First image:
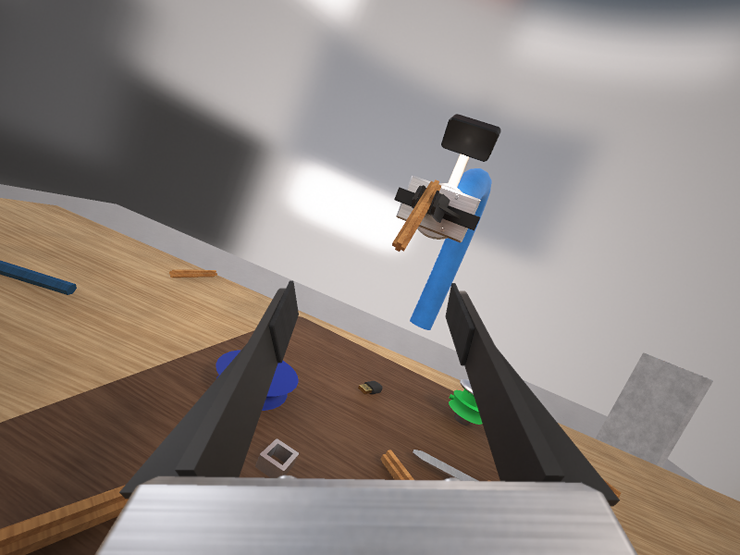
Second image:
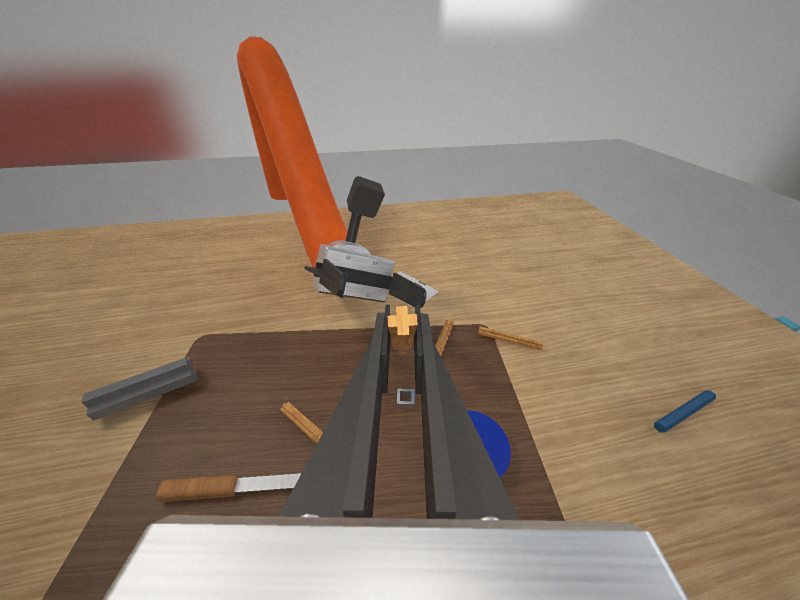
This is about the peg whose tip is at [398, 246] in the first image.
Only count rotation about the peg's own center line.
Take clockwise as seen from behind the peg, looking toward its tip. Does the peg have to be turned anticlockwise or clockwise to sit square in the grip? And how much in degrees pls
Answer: Clockwise, 4.8 degrees
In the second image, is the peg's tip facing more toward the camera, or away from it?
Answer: Away
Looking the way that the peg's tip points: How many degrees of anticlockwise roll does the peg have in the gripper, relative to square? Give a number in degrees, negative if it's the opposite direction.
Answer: 4.8
